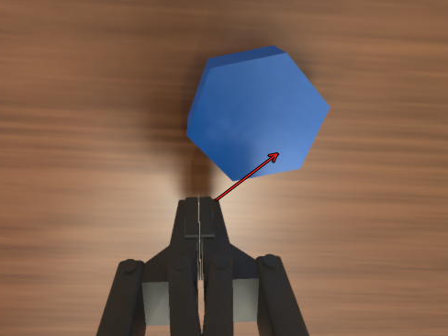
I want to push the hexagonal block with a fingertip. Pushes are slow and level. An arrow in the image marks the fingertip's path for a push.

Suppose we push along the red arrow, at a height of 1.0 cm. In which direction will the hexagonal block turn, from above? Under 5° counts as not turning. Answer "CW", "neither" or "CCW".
CCW
